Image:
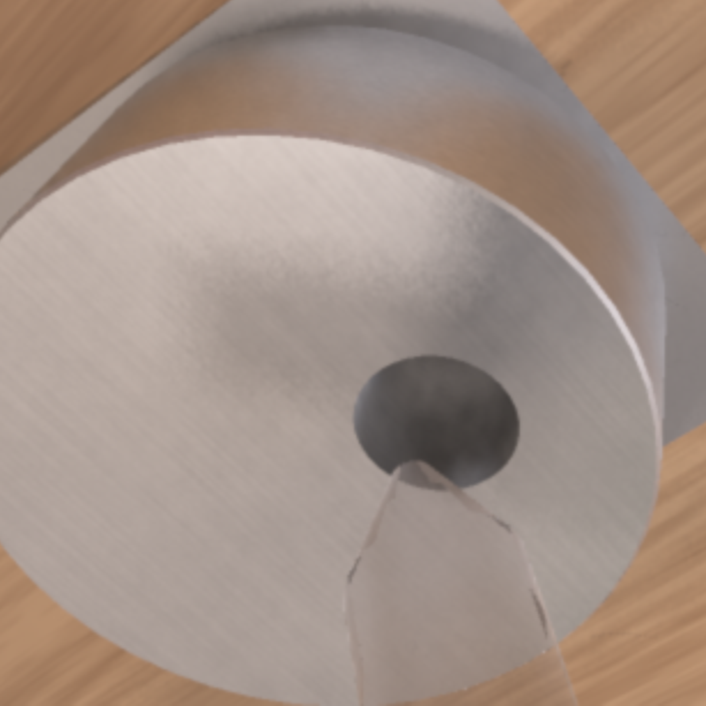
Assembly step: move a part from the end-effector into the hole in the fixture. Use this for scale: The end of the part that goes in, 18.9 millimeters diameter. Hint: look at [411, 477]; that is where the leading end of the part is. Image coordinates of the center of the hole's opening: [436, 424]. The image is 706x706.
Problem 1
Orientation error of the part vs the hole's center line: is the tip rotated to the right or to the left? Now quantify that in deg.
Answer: left, 19 degrees
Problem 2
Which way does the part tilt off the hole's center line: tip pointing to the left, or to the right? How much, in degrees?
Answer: left, 19 degrees
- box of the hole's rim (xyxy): [353, 355, 519, 490]
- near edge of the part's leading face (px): [416, 460]
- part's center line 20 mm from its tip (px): [443, 605]
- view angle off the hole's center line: 39 degrees
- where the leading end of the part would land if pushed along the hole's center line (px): [427, 424]
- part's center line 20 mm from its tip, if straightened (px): [373, 610]
